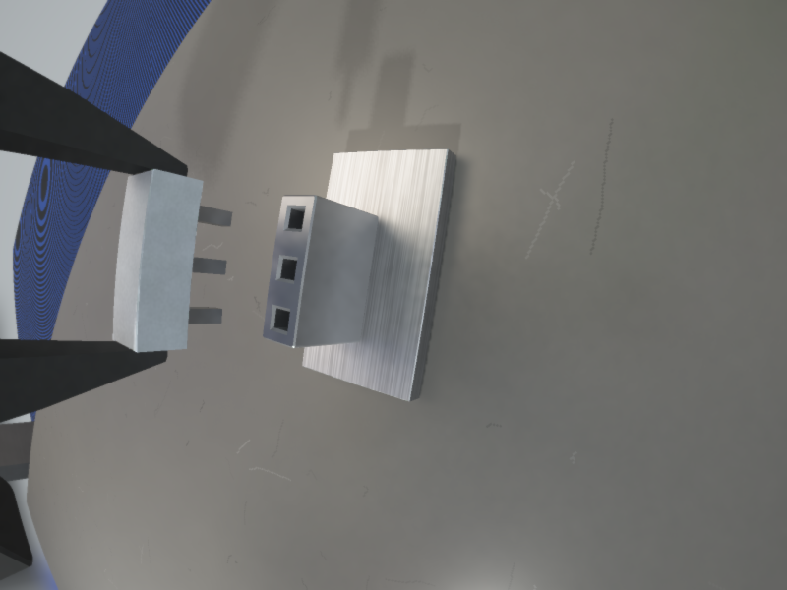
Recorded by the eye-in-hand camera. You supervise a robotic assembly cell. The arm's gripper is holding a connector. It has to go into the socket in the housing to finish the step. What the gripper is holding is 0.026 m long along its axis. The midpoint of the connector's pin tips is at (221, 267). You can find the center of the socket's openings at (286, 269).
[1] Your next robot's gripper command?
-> Twist the connector 3° clockwise, as seen from its rear end. Shift the connector 1.3 mm up in the image and 16.6 mm towards the camera. Then guide it straight in.
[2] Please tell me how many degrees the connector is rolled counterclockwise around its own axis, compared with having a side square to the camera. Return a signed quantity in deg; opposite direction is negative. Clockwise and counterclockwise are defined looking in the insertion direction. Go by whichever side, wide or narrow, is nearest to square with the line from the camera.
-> 0
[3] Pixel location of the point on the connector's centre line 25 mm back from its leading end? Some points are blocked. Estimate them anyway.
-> (132, 259)
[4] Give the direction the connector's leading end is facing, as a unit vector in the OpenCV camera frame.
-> [0.49, 0.02, 0.87]
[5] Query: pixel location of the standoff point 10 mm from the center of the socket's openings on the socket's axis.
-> (253, 265)
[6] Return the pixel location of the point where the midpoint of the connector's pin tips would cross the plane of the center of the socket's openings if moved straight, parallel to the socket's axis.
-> (242, 269)
